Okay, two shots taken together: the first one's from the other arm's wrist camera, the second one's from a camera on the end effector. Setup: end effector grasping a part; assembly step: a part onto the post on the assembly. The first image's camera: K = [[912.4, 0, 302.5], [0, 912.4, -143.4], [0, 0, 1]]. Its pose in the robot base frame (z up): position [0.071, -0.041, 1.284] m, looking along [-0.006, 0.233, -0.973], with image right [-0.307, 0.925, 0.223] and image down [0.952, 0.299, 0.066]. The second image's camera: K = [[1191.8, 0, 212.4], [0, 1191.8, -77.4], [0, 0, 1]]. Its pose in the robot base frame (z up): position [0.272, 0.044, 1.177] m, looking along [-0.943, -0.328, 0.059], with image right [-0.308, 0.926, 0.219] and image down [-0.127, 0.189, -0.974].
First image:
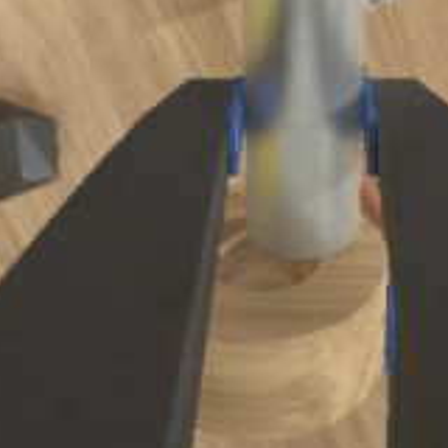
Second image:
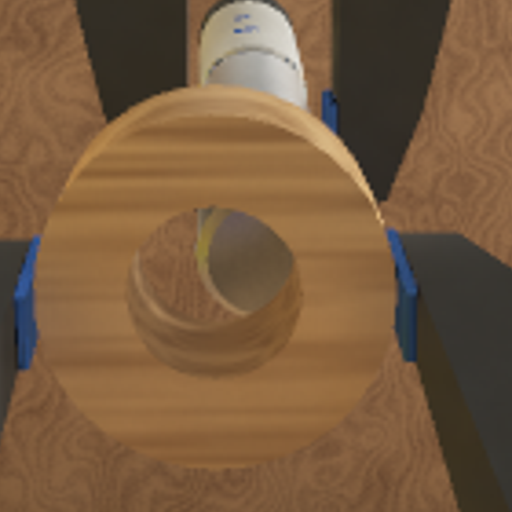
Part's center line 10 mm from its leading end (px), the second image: (215, 274)
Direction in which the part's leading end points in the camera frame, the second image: [0.02, -0.07, 1.00]
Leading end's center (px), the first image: (262, 251)
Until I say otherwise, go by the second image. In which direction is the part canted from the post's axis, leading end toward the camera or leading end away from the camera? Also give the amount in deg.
Away, 6°
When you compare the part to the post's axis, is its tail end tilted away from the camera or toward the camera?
Toward
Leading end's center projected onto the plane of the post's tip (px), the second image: (216, 236)
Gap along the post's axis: 2.3 mm
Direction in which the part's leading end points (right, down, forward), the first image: [0.02, -0.98, -0.20]
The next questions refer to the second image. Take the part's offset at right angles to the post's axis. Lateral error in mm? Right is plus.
-6.2 mm
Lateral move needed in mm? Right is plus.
6.2 mm
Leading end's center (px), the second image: (216, 244)
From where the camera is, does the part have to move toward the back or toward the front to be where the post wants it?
back
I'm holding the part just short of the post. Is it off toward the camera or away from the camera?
It's off toward the camera.
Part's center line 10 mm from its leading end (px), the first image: (261, 307)
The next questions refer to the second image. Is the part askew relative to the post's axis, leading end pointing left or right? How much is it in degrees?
Right, 1°
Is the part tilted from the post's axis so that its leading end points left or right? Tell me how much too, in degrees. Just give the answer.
Right, 1°
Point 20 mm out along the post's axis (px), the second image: (277, 344)
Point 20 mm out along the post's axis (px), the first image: (303, 325)
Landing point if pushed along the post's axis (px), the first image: (261, 239)
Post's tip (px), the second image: (268, 259)
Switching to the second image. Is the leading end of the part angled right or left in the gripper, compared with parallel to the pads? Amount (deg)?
Right, 2°
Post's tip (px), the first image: (303, 225)
